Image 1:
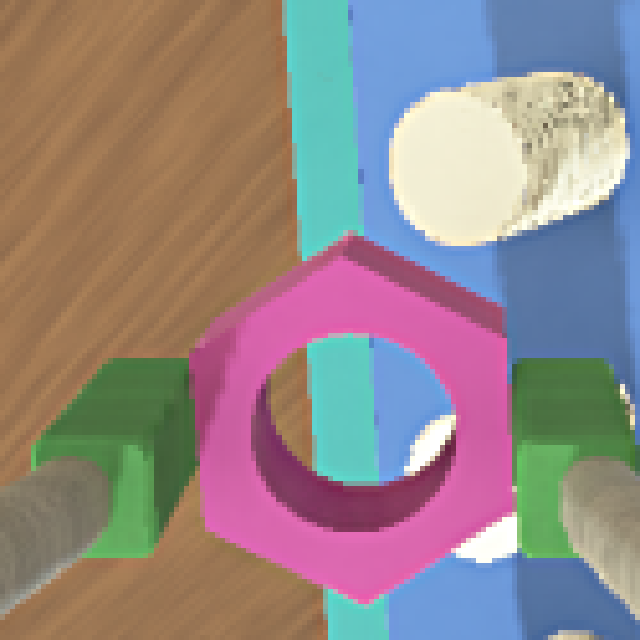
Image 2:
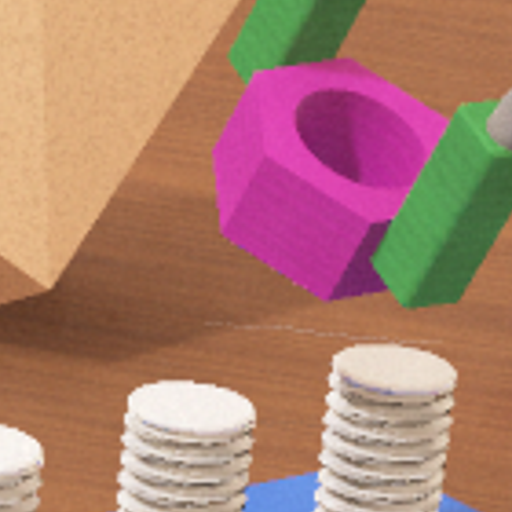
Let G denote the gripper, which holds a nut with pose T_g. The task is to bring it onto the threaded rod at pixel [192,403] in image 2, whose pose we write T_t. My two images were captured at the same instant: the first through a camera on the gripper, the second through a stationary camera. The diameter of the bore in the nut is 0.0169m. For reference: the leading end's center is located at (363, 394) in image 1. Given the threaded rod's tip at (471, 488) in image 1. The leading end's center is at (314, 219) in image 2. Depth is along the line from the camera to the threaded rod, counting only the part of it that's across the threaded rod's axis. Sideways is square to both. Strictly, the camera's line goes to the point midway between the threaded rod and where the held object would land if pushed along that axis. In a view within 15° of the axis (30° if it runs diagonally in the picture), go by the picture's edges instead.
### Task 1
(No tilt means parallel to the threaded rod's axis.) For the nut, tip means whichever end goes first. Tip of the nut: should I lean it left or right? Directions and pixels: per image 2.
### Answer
Right.

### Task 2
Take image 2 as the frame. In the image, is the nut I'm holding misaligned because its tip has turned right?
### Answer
No

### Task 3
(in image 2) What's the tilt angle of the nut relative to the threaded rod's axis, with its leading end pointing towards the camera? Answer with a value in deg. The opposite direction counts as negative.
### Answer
-21.3

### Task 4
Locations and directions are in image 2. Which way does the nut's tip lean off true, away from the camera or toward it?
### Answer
Away

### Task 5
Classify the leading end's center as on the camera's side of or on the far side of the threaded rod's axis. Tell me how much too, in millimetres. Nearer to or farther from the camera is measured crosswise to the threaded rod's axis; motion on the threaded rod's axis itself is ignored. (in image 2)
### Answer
Far side, 9.4 mm

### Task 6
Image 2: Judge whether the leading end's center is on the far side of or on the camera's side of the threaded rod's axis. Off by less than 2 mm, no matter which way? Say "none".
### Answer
Far side

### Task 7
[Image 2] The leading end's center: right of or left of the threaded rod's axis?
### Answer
Right

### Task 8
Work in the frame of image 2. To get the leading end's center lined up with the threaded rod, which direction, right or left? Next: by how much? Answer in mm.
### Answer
Left, 12.1 mm

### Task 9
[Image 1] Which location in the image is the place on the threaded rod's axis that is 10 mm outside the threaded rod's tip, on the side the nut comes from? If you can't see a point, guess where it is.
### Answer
(423, 517)

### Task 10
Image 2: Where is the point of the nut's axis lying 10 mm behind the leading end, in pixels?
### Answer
(348, 160)

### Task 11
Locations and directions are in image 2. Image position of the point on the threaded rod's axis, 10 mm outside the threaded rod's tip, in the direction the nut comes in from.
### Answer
(200, 324)

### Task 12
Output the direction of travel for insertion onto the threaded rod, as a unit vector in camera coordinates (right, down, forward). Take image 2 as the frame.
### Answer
[-0.07, 0.93, 0.35]

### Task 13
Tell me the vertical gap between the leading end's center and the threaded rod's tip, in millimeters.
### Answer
21.7 mm

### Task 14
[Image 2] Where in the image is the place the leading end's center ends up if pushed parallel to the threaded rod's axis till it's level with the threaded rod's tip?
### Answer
(295, 388)

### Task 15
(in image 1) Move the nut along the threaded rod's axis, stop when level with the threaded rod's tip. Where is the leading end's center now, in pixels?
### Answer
(474, 343)

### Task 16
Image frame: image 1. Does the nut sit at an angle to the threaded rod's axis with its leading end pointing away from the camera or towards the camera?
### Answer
Away

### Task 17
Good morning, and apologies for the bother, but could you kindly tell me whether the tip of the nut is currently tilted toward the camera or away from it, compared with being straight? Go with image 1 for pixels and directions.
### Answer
Away

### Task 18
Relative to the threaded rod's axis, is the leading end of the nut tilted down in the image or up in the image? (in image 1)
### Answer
Up
